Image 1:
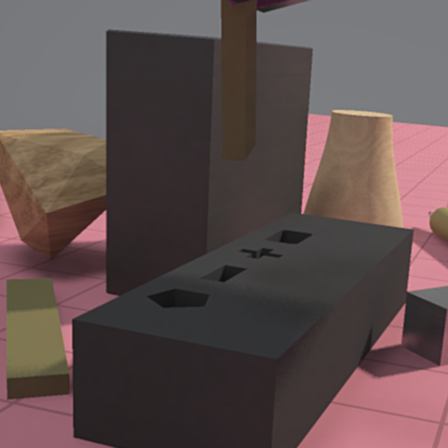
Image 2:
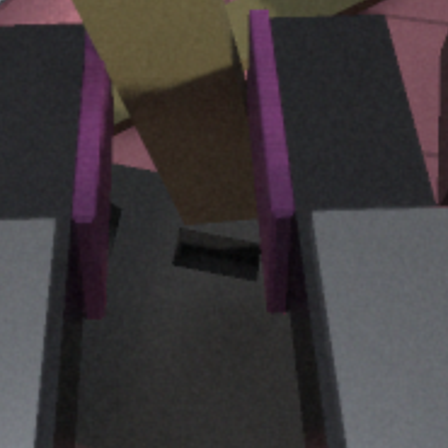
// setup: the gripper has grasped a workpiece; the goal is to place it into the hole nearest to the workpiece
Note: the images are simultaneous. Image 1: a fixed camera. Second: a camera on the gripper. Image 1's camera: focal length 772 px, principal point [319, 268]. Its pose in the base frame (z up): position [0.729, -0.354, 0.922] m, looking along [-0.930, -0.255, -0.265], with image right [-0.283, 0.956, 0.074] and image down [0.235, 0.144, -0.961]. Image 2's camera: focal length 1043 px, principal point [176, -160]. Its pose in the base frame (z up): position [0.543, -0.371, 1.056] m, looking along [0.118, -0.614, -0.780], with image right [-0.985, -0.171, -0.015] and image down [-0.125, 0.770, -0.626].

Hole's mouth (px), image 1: [224, 273]
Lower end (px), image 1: [239, 152]
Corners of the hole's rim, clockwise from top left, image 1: [200, 278], [225, 264], [247, 268], [224, 282]
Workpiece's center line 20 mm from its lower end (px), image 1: [239, 71]
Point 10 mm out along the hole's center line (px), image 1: [226, 236]
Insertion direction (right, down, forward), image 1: [-0.07, 0.96, 0.27]
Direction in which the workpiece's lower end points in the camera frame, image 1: [-0.04, 0.91, 0.42]
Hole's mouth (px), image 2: [217, 254]
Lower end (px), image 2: [230, 202]
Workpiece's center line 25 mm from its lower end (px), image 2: [204, 135]
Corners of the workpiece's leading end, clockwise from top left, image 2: [183, 188], [274, 180], [277, 217], [184, 225]
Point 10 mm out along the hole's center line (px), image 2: [218, 235]
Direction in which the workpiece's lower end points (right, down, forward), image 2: [0.18, 0.62, 0.76]
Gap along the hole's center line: 32 mm
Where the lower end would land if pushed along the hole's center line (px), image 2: [225, 267]
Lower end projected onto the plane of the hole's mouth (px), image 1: [233, 272]

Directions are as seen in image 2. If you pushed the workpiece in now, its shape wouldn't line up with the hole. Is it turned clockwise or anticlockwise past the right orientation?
It's turned anticlockwise past it.

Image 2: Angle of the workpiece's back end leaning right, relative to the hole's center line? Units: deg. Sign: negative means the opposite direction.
-9

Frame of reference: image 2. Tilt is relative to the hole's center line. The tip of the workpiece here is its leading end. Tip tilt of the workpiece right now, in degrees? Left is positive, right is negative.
-9°

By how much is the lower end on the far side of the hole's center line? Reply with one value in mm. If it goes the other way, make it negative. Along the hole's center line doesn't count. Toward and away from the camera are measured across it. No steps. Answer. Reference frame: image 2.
-2

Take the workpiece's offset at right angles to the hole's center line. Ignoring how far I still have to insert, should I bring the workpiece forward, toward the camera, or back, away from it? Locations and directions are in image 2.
I should bring it back.
